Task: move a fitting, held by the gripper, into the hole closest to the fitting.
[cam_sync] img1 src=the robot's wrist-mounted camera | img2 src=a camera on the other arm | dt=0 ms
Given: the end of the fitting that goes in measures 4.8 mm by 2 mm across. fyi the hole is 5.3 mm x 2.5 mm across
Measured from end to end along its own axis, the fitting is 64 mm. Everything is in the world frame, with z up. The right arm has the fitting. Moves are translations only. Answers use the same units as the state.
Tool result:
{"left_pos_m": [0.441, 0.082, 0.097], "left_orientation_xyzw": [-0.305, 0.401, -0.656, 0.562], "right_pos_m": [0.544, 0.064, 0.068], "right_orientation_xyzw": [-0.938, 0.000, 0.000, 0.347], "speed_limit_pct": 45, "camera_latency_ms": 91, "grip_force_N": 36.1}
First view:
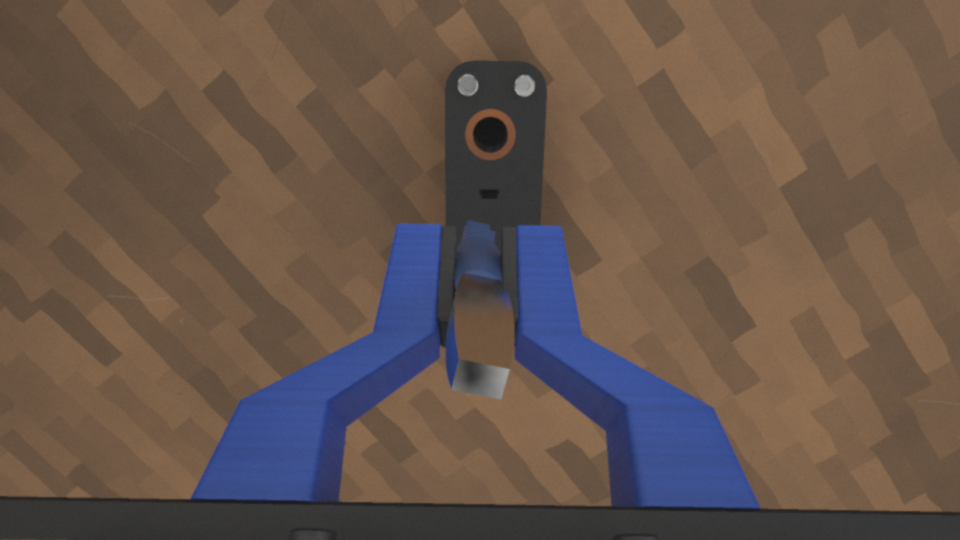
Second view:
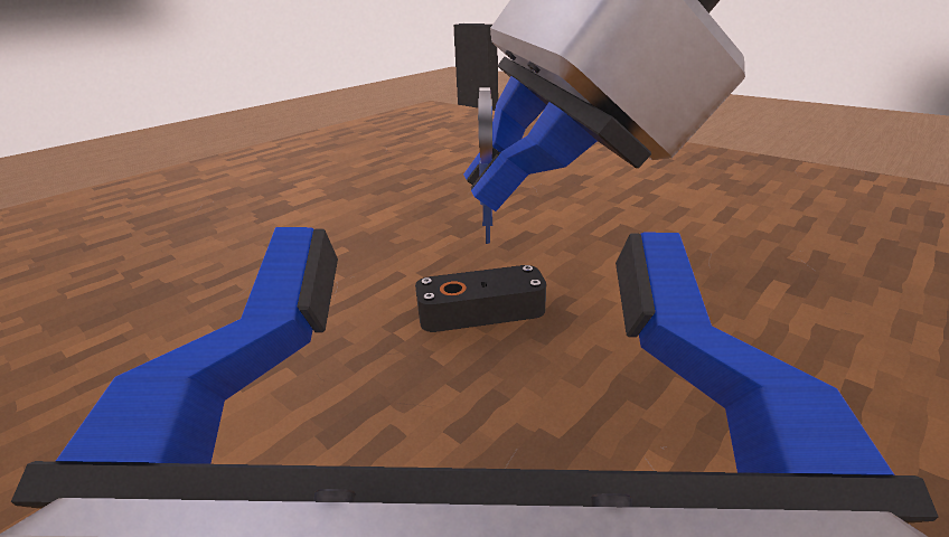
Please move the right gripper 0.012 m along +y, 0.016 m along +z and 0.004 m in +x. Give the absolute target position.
[0.548, 0.076, 0.084]
